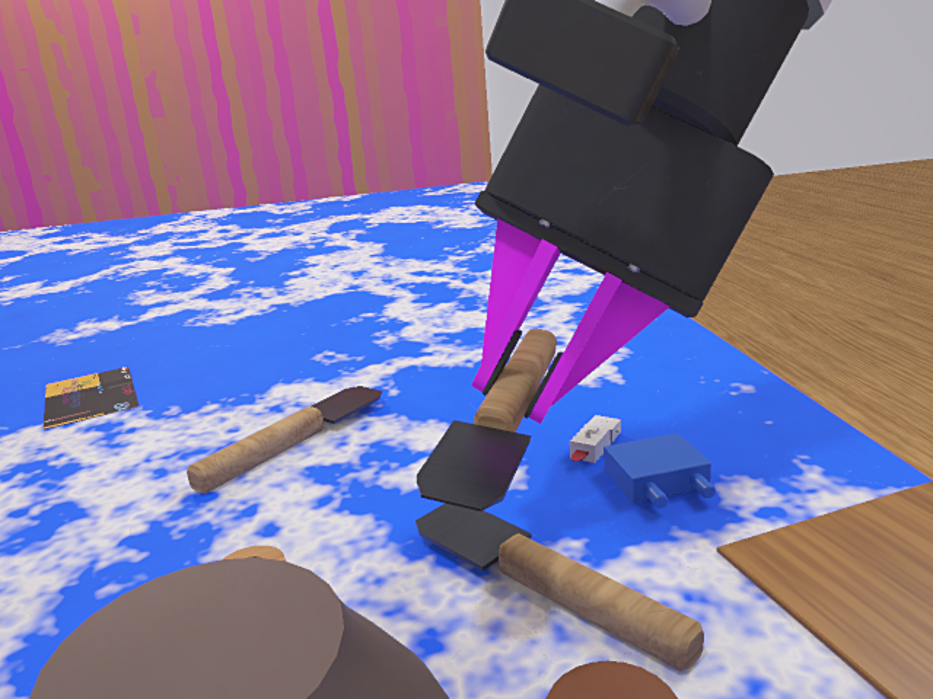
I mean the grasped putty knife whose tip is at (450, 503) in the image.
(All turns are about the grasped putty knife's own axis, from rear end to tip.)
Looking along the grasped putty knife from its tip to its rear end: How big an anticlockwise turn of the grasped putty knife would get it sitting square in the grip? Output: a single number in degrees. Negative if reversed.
-19.1

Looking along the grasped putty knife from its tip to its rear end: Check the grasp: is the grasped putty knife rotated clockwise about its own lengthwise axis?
no

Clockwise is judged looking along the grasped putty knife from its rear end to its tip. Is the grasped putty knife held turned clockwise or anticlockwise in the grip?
clockwise

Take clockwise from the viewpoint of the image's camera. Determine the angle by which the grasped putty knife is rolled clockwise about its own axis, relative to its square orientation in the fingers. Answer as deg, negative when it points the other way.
-19.1
